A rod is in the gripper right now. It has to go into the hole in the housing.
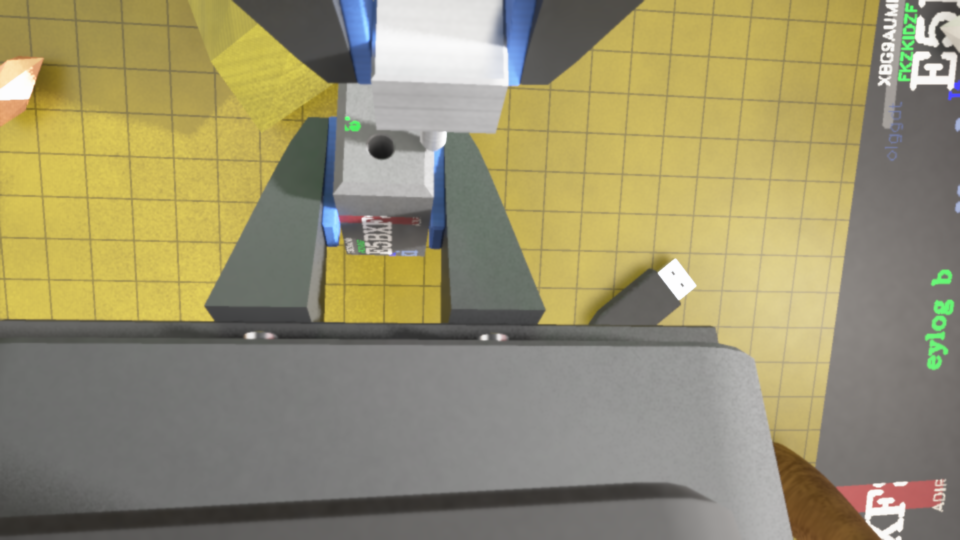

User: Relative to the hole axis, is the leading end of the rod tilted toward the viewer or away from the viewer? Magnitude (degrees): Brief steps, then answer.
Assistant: Leading end at (432, 145)
30 mm back along its center line: (439, 39)
If it were straight, that would be at (446, 36)
The difference has a component of 3.6 px toward the viewer
At about 6.9 px/mm, that's 3.6 / 6.9 = 0.5 mm
Its back end leans asin(0.5 / 30) = 1° that way, so its leading end points away from the viewer
So: away, 1 deg

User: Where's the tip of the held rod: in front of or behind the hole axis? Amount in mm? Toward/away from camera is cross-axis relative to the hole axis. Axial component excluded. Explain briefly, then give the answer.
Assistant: Leading end at (432, 145), hole at (380, 146)
Gap along the axis ≈ 0.8 mm
Pushed straight in, it lands at (432, 147)
Its miss has a component of 2.7 px away from the viewer
Scale that way ≈ 5.38 px/mm
Offset = 2.7 / 5.38 = 0.5 mm
So: behind, 0.5 mm

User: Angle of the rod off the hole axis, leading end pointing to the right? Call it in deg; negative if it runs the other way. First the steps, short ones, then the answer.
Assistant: Leading end at (432, 145)
30 mm back along its center line: (439, 39)
If it were straight, that would be at (446, 36)
The difference has a component of 6.7 px to the left
At about 8.0 px/mm, that's 6.7 / 8.0 = 0.8 mm
Its back end leans asin(0.8 / 30) = 2° that way, so its leading end points to the right
So: 2

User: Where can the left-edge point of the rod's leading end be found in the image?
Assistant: (425, 144)
